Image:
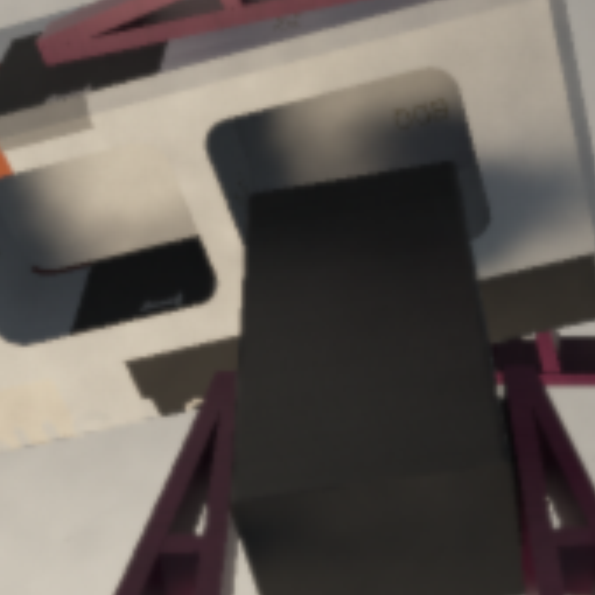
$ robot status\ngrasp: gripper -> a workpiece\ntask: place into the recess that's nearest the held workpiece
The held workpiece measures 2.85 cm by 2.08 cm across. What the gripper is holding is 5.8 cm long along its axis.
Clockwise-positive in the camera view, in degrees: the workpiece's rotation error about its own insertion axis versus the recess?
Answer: 6°

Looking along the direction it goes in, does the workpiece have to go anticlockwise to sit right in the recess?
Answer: Yes

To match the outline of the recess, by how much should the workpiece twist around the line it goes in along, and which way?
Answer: Anticlockwise, 6°.

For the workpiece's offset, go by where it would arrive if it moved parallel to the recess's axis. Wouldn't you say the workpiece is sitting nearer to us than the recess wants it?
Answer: No

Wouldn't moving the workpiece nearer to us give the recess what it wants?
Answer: Yes

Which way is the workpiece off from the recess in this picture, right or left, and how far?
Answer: Right, 2 mm

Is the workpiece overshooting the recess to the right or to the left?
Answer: right

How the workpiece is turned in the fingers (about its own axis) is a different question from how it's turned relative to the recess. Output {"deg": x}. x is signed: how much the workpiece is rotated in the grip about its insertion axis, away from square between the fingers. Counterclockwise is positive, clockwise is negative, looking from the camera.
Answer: {"deg": 9}

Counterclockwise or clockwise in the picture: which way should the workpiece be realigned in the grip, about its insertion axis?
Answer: clockwise

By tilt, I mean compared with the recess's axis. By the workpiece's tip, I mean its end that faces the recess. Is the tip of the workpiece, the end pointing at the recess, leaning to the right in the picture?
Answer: No

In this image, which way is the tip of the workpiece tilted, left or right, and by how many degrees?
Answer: Left, 2 degrees

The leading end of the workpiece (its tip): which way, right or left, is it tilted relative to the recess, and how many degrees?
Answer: Left, 2°

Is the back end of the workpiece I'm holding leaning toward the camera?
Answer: No.

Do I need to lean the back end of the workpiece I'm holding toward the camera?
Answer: Yes.

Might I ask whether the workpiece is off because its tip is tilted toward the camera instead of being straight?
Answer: Yes
